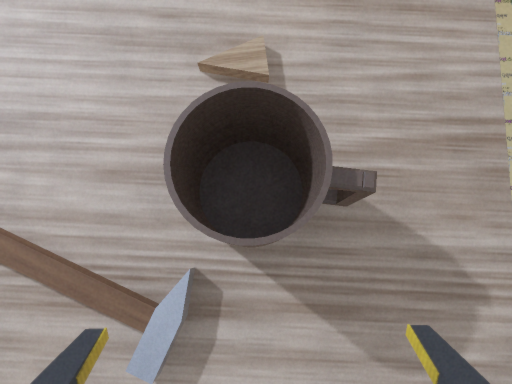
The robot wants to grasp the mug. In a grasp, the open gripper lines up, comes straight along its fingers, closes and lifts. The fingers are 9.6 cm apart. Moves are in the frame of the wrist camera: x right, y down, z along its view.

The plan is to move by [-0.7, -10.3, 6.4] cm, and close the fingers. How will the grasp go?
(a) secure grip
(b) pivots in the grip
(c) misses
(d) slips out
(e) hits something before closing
c

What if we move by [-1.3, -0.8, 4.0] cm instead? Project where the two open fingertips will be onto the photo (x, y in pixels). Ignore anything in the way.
[118, 277] and [336, 275]

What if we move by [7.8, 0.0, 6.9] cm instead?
[313, 277] and [495, 275]

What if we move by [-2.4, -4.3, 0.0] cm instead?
[35, 200] and [333, 197]

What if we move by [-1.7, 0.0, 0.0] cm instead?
[53, 332] and [352, 329]
